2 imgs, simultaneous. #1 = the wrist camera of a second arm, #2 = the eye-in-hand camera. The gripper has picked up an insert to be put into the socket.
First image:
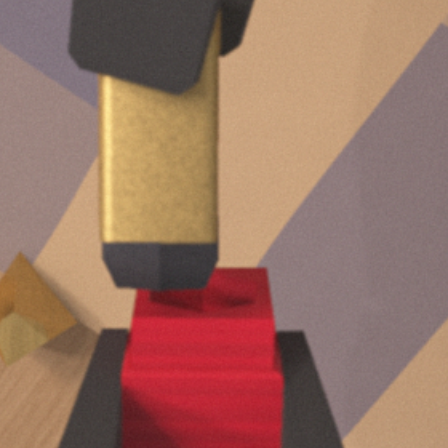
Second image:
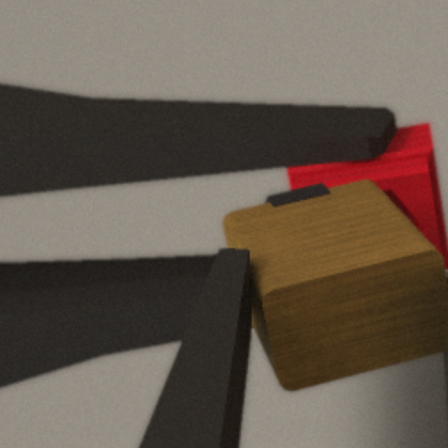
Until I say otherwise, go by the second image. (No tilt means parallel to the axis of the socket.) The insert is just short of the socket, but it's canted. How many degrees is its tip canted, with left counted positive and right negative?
+14°
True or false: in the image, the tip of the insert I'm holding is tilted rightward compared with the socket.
False
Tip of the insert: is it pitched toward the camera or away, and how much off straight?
Away, 3°
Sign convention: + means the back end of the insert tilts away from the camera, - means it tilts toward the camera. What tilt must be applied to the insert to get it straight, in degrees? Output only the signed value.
+3
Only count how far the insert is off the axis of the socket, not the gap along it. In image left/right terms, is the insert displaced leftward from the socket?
Yes
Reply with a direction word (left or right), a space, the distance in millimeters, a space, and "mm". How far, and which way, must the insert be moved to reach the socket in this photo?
right 12.6 mm
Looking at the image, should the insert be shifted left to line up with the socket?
No
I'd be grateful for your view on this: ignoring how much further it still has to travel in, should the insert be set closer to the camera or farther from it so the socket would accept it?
farther
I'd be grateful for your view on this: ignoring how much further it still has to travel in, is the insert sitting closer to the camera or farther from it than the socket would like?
closer
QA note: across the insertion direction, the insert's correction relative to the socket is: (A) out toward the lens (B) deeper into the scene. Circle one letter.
B
